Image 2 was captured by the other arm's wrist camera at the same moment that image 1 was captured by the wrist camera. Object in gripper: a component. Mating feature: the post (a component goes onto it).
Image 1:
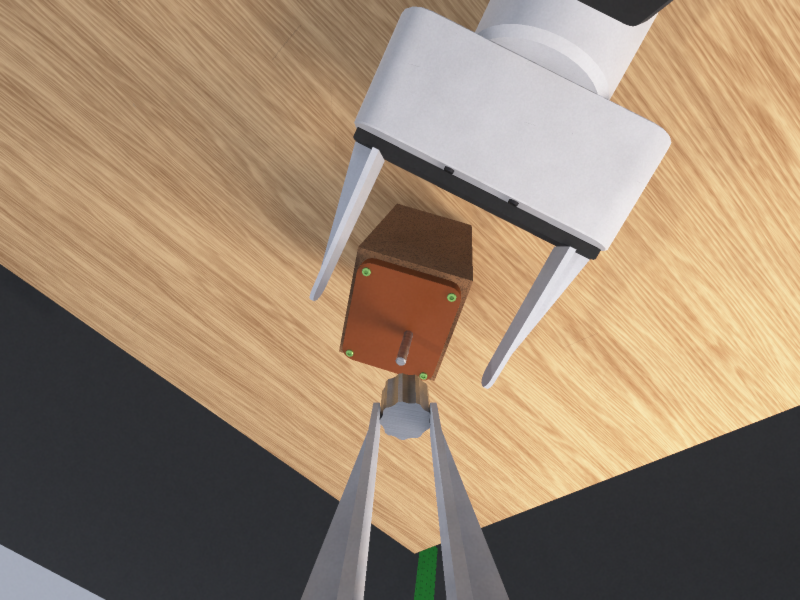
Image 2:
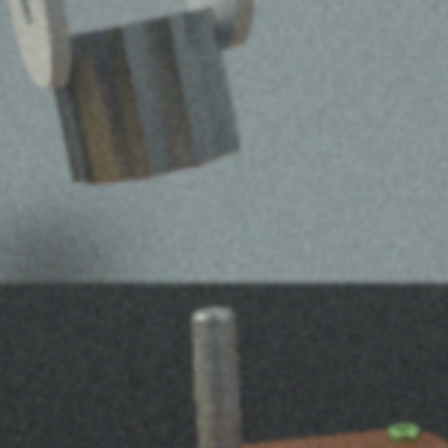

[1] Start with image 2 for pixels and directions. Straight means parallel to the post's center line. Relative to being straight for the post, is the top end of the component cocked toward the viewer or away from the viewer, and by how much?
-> Toward the viewer, 5°
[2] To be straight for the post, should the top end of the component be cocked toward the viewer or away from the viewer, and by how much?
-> Away from the viewer, 5°
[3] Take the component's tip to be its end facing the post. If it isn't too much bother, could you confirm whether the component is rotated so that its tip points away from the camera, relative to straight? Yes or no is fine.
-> Yes
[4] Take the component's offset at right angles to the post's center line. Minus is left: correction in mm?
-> 6 mm
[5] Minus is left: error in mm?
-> -6 mm
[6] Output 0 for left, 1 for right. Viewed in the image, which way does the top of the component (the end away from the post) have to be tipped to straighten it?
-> 1
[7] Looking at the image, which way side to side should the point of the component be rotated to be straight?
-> Left
